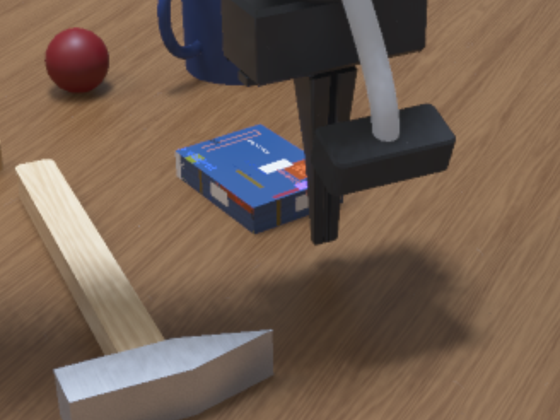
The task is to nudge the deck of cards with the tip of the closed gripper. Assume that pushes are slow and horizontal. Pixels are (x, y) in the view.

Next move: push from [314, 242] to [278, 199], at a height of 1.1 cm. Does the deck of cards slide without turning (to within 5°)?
Yes
